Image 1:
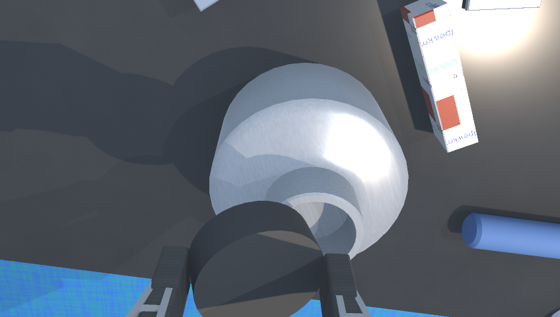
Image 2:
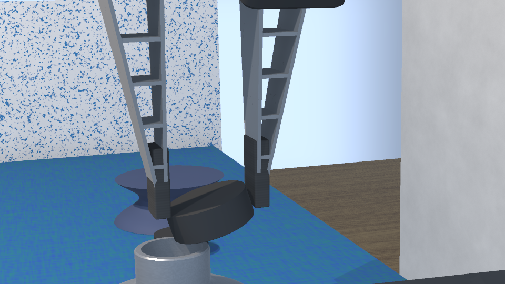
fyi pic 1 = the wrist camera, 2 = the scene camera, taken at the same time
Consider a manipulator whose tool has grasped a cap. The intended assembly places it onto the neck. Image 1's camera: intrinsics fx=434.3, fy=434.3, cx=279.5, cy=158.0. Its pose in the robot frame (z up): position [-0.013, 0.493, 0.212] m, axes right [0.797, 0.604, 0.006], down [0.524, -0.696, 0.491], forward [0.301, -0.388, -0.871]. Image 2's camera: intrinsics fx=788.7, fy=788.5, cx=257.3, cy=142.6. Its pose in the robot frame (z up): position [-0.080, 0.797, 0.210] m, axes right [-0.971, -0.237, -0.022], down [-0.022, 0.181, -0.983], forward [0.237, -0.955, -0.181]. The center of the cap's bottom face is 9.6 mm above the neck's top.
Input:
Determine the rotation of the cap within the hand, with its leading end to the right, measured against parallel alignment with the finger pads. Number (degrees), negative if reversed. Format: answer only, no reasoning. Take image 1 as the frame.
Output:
-16
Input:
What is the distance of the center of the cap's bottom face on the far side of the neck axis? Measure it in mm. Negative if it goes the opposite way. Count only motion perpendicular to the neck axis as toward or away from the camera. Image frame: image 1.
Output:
-1.7
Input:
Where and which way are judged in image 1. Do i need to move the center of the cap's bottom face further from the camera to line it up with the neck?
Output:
yes
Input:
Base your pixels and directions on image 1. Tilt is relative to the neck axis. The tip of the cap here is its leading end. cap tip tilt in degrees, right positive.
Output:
-16
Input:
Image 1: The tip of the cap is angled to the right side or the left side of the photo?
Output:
It is angled to the left side.
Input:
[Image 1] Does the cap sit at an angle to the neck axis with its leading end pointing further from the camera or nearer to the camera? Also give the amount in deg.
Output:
3 deg nearer
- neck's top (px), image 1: x=313, y=236
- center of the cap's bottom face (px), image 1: x=250, y=251
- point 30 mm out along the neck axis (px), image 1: x=320, y=295
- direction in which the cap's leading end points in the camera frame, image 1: [-0.29, -0.51, 0.81]
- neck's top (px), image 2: x=172, y=247
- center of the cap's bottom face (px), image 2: x=214, y=224
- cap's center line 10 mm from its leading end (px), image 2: x=208, y=208
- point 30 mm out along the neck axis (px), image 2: x=169, y=192
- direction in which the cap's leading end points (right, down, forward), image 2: [0.30, 0.92, 0.24]
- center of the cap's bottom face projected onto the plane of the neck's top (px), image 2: x=214, y=241
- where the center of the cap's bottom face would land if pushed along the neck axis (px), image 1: x=252, y=234
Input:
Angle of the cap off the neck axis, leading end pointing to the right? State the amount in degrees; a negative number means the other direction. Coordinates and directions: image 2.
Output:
16
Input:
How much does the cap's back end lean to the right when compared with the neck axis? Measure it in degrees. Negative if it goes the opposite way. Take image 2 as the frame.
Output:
-16
